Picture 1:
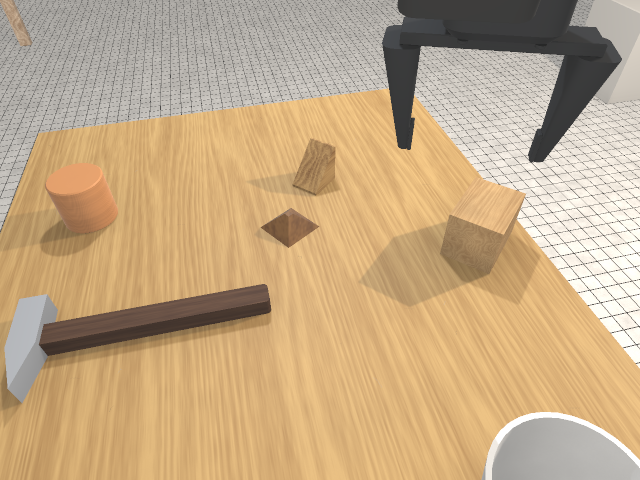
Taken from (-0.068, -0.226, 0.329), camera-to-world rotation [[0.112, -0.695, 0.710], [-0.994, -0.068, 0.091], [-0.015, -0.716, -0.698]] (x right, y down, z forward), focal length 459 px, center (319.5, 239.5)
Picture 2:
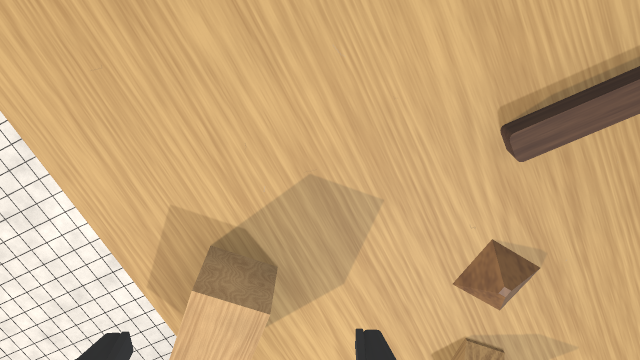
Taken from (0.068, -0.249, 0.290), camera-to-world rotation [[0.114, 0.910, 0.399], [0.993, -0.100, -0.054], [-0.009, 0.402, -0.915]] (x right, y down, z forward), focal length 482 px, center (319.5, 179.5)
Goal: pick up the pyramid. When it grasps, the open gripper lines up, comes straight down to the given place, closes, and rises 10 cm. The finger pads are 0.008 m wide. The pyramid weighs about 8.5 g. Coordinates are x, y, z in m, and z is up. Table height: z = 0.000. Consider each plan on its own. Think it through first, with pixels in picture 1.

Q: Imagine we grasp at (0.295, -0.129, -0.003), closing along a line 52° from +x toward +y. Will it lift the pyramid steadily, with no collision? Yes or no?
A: Open fingertips: (253, 206) and (294, 234)
Their height above the table: -0.003 m
Way in: a finger hits the pyramid at (296, 223).
Answer: No

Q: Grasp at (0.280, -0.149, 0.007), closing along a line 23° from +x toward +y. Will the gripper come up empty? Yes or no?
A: Open fingertips: (281, 204) and (296, 245)
Their height above the table: 0.007 m
Way in: clear.
The fingers overlap it by 0.011 m from their tips.
They meet a corner or a slope.
That's too steep for friction to hold.
Answer: Yes
